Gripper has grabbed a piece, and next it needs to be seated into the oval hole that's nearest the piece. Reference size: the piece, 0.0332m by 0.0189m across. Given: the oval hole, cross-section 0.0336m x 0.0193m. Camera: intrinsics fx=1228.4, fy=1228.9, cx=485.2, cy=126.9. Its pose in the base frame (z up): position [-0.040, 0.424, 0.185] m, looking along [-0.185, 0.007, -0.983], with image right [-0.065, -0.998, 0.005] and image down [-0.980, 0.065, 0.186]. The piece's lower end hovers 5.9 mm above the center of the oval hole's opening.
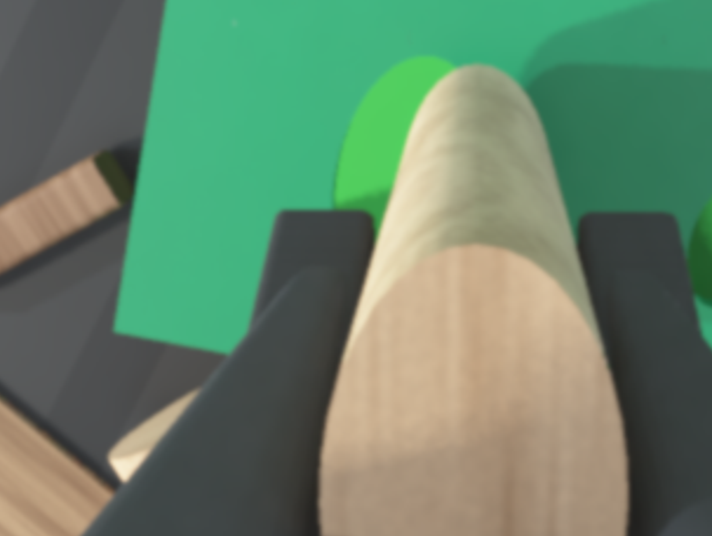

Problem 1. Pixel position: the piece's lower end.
[476, 197]

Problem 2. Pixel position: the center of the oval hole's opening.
[409, 183]

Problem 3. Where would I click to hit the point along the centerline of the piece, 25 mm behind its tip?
[476, 254]

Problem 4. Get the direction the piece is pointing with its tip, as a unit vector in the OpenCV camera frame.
[0.00, -0.19, 0.98]

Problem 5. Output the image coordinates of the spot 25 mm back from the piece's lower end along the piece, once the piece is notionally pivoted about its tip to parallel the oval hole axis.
[476, 254]

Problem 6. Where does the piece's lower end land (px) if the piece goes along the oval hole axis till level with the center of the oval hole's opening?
[476, 186]

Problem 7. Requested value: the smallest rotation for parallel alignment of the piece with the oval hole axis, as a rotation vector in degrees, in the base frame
[0, 0, 0]

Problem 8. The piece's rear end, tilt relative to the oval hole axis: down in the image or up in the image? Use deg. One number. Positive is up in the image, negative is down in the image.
0

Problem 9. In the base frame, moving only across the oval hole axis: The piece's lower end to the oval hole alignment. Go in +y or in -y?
+y

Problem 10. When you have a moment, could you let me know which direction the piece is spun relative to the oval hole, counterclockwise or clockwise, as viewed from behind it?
Counterclockwise

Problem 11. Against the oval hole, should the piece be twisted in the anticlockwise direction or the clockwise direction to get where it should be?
clockwise

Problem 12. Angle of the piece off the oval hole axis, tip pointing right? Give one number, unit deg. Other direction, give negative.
0

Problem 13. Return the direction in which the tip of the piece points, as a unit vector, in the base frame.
[0.00, 0.00, -1.00]
